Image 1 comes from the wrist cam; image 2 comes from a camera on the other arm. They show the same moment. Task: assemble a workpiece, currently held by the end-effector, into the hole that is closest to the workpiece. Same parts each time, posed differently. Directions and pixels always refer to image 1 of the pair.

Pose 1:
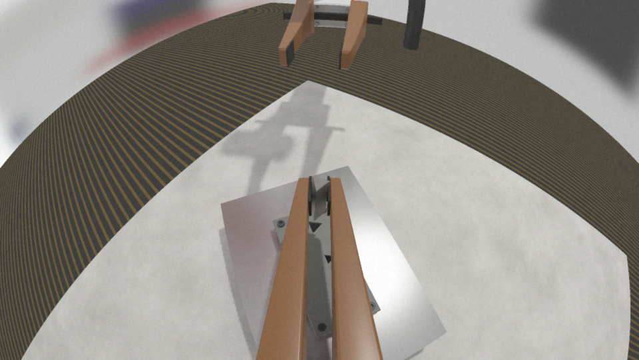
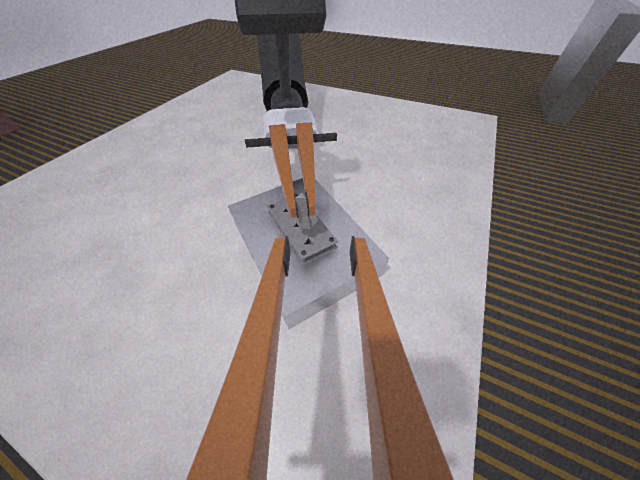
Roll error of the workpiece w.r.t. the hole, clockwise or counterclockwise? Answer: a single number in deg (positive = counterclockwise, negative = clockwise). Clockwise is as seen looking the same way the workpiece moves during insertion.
-9
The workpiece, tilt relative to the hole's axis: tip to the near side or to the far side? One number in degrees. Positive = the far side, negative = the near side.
+6

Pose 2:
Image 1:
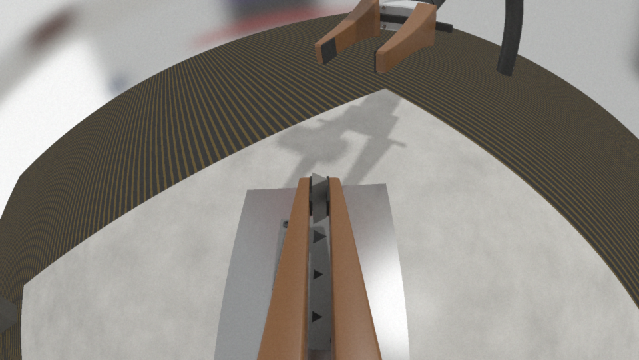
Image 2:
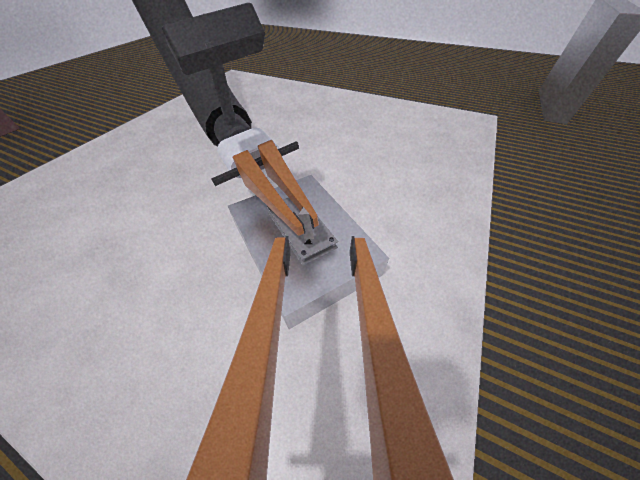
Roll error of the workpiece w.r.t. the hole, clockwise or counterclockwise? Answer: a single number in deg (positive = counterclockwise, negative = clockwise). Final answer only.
+1
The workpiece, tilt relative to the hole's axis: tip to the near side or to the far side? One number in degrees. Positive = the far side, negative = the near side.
+1

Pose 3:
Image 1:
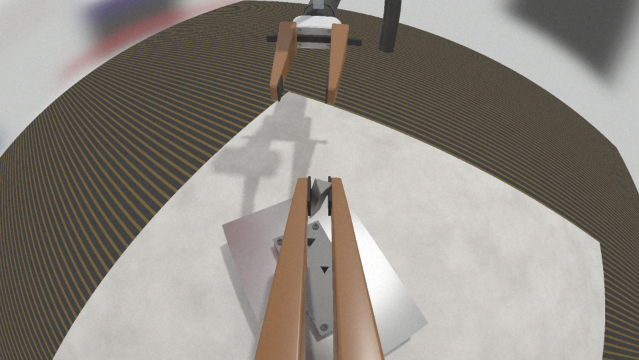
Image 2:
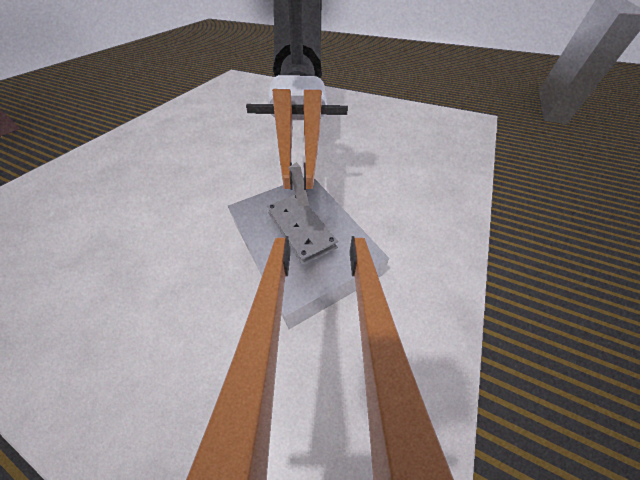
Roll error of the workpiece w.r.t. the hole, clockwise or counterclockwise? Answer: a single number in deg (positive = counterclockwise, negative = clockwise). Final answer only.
-8
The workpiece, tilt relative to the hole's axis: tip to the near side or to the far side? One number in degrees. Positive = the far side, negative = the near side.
+9

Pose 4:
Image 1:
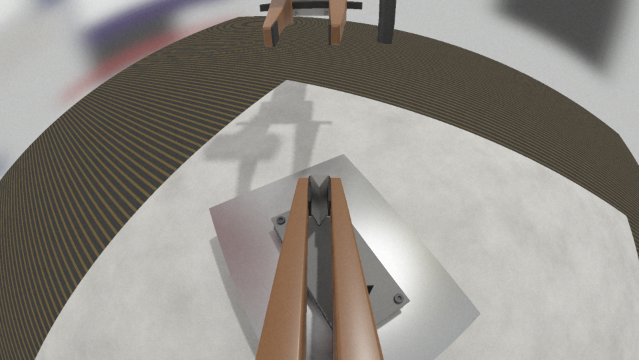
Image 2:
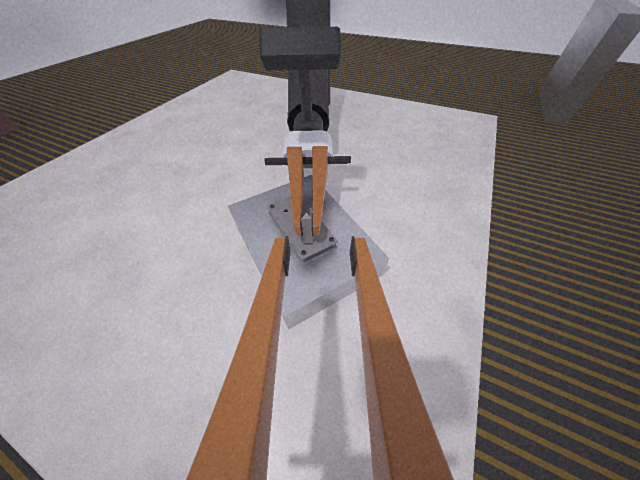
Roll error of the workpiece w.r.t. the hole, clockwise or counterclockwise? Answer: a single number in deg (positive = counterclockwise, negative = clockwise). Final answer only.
0
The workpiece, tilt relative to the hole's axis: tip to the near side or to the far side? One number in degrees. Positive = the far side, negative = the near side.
0
